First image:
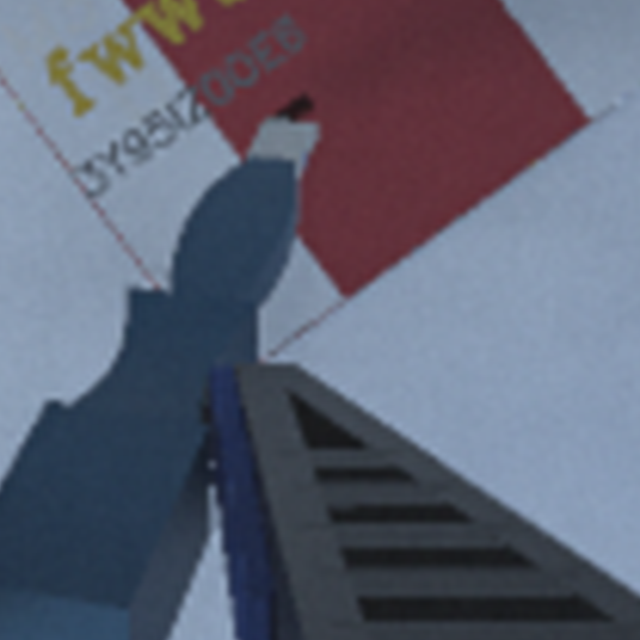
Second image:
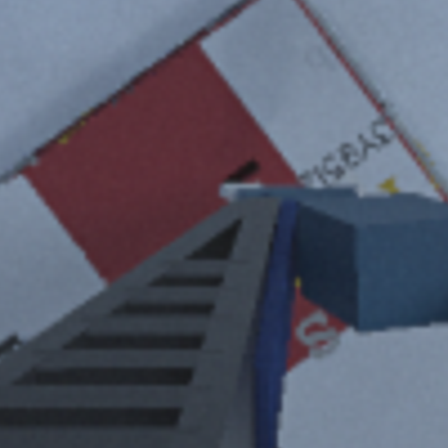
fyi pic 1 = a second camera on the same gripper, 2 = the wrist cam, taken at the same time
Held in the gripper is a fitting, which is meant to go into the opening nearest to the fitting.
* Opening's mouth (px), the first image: [287, 117]
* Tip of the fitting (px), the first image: [291, 127]
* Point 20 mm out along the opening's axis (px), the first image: [306, 170]
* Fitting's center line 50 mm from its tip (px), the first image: [152, 417]
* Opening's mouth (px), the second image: [241, 175]
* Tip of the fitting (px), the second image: [238, 188]
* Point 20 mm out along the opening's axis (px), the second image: [227, 229]
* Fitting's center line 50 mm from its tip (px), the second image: [340, 235]
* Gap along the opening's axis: 4.8 mm
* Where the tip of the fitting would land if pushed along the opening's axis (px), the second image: [241, 176]
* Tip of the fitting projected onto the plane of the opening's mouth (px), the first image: [287, 116]

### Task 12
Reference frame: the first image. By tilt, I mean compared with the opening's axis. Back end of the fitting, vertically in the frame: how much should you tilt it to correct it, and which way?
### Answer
13°, up

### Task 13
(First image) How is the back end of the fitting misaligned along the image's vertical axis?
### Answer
Tilted down

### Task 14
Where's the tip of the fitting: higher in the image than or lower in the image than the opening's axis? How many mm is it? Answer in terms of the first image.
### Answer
Higher, 0.1 mm

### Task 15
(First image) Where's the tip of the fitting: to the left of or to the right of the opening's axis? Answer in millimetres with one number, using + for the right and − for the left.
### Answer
0.0

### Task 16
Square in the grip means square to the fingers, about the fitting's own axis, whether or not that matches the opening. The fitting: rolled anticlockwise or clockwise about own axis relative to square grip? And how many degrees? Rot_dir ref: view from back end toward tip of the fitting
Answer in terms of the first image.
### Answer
Hard to tell from this view: somewhere between 20° clockwise and 9° anticlockwise. I'd look again from closer, or from another side.

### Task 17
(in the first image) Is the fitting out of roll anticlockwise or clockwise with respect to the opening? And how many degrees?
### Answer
Unclear from this view: probably between 58° clockwise and 29° clockwise. A closer look or another angle would help.

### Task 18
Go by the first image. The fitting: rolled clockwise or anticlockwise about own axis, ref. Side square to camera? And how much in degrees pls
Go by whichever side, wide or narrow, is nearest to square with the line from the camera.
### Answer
Unclear from this view: somewhere between 5° anticlockwise and 34° anticlockwise. A closer look or another angle would help.

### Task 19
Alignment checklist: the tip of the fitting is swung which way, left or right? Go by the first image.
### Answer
right

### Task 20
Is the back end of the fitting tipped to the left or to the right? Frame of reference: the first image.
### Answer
left
